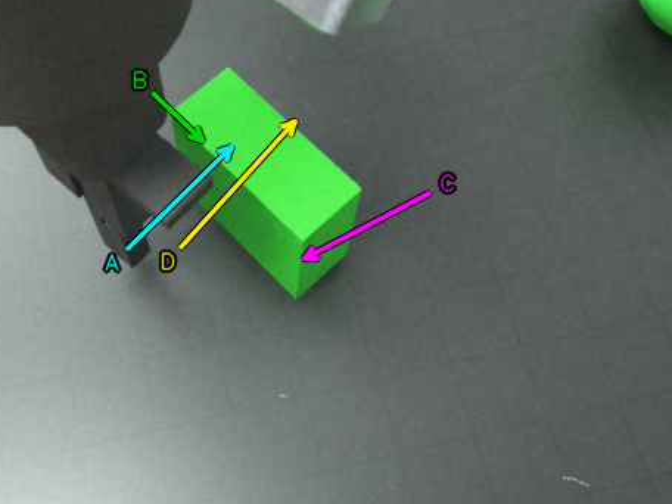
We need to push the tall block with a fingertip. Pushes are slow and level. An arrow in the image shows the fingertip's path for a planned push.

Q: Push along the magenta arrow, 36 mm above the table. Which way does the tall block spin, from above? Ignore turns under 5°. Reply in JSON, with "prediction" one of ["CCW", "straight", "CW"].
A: {"prediction": "CW"}

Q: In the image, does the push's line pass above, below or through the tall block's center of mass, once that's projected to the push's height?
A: Below it

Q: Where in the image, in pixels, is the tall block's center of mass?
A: [263, 188]

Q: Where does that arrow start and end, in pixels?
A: From [429, 193] to [304, 258]
